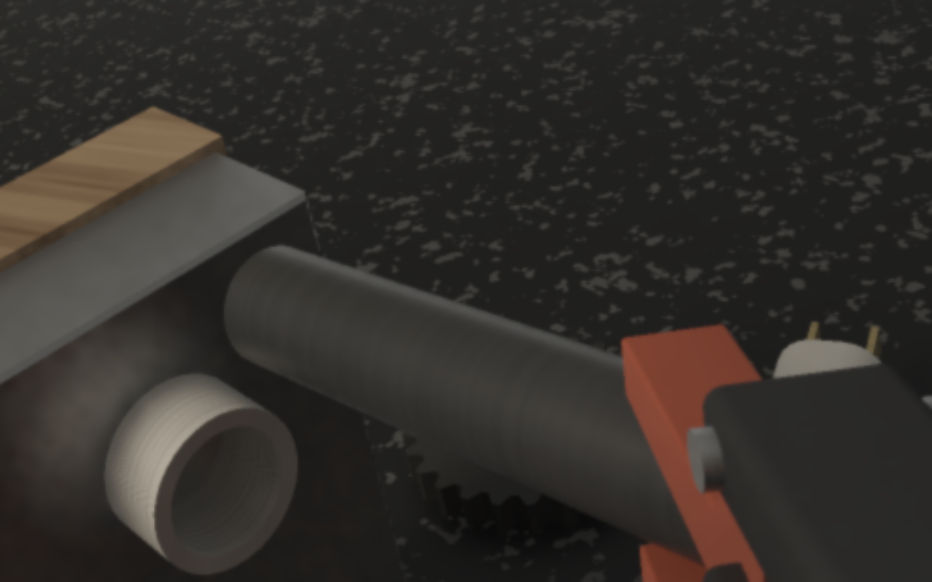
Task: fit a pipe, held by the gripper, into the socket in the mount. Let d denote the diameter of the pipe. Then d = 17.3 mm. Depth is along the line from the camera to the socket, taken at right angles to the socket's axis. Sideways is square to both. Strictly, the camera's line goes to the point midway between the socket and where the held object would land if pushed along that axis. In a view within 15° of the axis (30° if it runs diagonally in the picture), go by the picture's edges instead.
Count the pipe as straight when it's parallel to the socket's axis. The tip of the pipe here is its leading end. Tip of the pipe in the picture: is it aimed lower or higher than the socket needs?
lower

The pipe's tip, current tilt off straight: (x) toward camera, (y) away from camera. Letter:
y

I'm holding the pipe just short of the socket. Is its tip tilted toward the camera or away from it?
Away from the camera.

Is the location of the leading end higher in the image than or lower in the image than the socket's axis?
Higher

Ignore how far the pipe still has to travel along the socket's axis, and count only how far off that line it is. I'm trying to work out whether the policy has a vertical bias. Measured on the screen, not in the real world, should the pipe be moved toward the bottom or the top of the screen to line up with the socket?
Bottom
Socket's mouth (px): [228, 491]
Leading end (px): [274, 305]
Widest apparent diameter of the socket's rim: 139 px
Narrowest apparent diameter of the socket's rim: 97 px
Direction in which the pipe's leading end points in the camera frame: [-0.57, -0.07, 0.82]
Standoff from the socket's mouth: 2 mm
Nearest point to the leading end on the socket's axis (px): [237, 497]
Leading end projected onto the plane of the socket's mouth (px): [265, 300]
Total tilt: 7°
